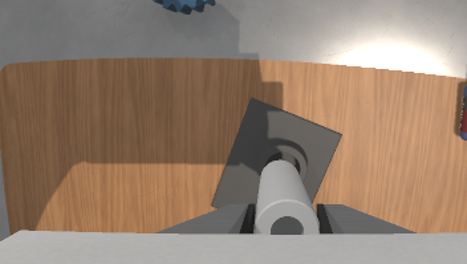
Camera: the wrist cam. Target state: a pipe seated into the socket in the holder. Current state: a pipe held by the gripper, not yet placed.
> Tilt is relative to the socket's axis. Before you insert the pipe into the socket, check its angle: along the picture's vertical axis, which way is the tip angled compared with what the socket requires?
Down

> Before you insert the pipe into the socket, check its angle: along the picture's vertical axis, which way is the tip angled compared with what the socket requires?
Down

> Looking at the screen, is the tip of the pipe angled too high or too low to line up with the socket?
Too low

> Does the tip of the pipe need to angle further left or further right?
Further right

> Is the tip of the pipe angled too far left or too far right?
Too far left

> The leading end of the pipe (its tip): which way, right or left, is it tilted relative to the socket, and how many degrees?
Left, 6°
